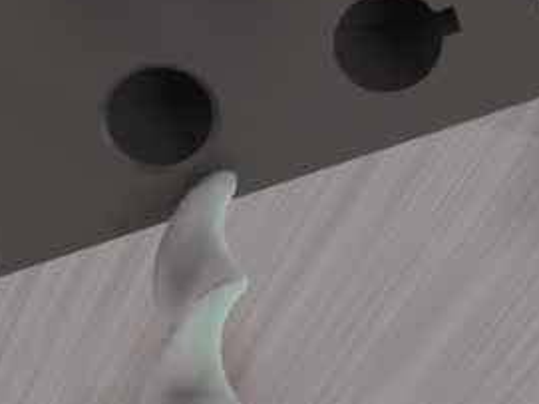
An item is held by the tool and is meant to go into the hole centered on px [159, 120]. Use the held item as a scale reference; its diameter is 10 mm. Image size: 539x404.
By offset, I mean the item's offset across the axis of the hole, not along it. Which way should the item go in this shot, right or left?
It should go left.

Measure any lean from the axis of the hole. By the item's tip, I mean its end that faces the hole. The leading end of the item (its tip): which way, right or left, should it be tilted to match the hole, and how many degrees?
Left, 2.8°

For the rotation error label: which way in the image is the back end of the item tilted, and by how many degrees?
Left, 2.8°

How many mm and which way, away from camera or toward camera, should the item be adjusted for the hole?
9.7 mm toward the camera.

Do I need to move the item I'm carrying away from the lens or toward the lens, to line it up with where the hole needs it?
I need to move it toward the lens.
